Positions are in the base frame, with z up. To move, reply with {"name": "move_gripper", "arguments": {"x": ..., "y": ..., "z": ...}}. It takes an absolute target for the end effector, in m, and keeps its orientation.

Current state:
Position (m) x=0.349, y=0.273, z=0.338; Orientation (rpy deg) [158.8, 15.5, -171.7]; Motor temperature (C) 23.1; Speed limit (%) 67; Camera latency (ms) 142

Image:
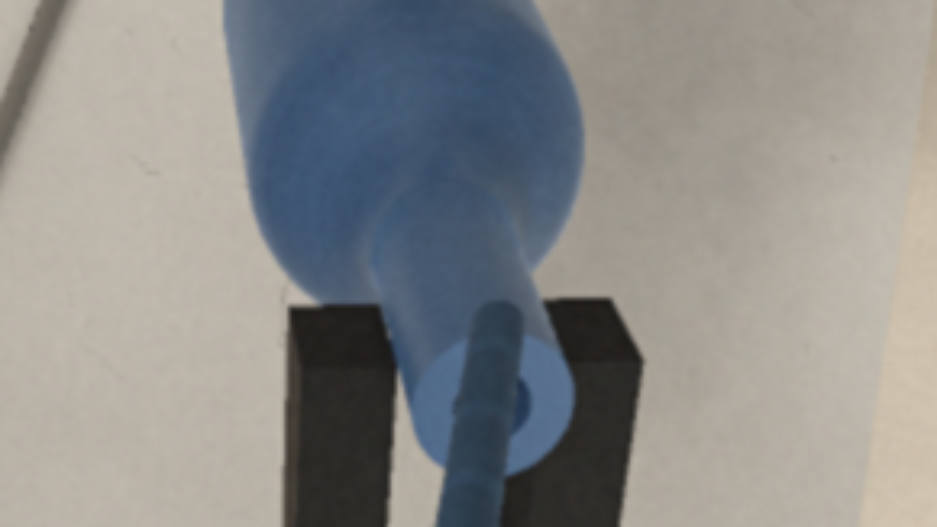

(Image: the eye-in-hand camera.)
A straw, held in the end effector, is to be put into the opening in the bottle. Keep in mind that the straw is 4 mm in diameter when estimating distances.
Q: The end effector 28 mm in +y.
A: {"name": "move_gripper", "arguments": {"x": 0.349, "y": 0.301, "z": 0.338}}
